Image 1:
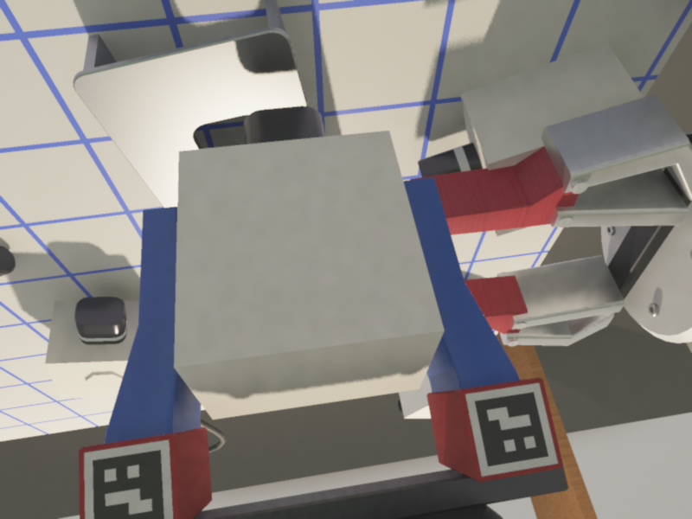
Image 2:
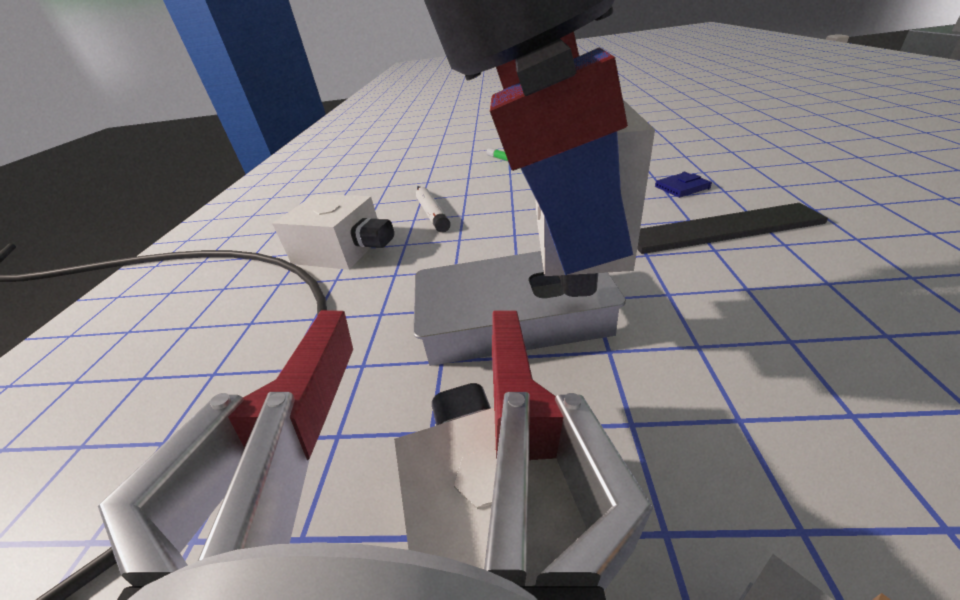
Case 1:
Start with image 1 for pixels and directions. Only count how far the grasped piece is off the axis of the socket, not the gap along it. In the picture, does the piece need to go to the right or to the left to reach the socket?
It needs to go to the left.
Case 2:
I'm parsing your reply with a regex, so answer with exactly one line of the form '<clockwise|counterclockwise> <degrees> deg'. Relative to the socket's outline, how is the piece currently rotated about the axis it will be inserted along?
clockwise 9 deg
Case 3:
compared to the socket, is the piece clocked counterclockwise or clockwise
clockwise
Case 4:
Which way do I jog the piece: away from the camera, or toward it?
away
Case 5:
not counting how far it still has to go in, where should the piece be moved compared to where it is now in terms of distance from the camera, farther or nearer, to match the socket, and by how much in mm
farther, 14 mm
